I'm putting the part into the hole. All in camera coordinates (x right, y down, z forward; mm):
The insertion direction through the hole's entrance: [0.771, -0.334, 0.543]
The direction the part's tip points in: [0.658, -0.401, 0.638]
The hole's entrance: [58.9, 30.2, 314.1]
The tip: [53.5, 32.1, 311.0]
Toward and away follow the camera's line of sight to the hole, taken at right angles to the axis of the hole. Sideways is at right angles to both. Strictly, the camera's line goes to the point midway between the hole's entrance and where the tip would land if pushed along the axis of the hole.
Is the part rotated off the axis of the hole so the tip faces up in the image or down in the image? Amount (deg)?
up, 7°
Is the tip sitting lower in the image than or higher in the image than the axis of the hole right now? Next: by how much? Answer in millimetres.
higher, 0.5 mm
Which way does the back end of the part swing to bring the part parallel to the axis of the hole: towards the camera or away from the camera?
away
